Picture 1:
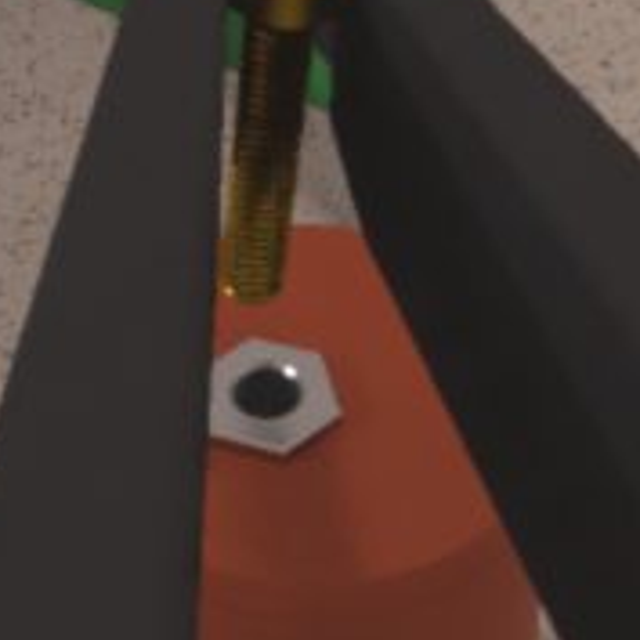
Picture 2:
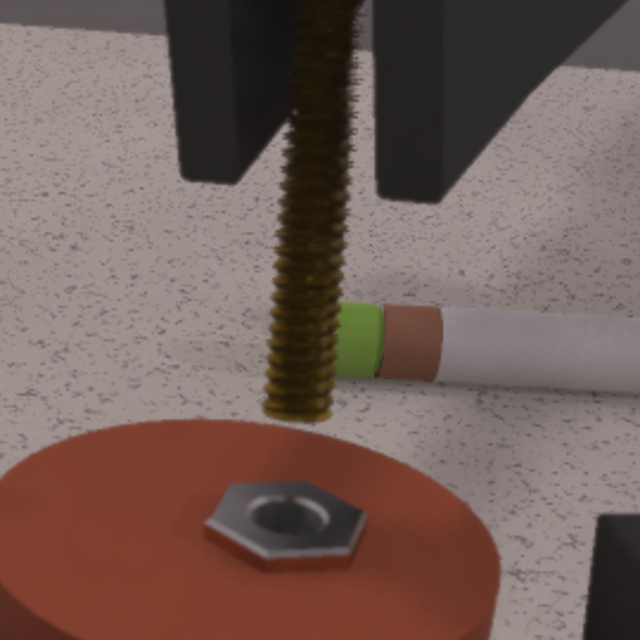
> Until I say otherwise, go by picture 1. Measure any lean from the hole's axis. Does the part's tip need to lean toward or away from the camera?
It needs to lean toward the camera.
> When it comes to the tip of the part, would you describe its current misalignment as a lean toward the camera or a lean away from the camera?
Away
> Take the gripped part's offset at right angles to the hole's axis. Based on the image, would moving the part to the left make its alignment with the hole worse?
Yes
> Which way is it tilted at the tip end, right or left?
left
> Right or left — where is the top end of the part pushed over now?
It is pushed over to the right.
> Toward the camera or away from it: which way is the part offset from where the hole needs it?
Away
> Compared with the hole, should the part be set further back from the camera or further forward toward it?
Further forward
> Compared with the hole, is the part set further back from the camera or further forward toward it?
Further back
